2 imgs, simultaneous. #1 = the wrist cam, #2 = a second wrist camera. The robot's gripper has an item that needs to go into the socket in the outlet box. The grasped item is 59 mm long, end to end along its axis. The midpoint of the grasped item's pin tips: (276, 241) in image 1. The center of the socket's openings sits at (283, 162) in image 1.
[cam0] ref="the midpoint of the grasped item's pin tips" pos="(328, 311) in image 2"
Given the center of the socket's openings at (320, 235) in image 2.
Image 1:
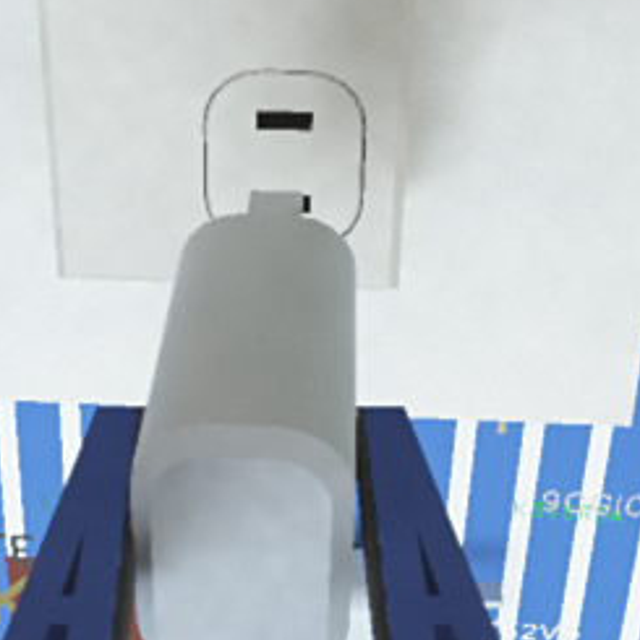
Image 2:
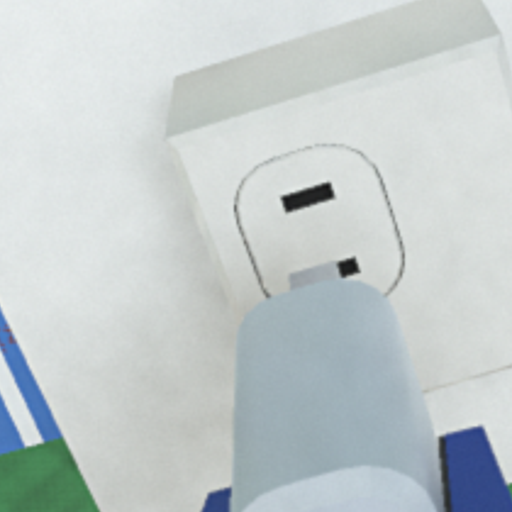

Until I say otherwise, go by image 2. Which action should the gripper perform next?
It's lined up and straight, so guide it straight in.
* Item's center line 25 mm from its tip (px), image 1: (264, 354)
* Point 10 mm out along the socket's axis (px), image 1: (279, 196)
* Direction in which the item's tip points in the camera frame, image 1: [0.07, -0.48, 0.87]
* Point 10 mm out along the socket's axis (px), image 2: (324, 265)
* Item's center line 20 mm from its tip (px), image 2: (336, 390)
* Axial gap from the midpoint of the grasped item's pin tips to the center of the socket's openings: 22.8 mm
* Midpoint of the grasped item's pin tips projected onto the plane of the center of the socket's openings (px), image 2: (320, 238)
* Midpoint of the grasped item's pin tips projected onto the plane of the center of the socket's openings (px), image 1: (285, 160)
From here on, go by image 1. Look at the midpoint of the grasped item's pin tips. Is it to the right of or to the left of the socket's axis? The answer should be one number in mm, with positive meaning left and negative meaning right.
-0.2
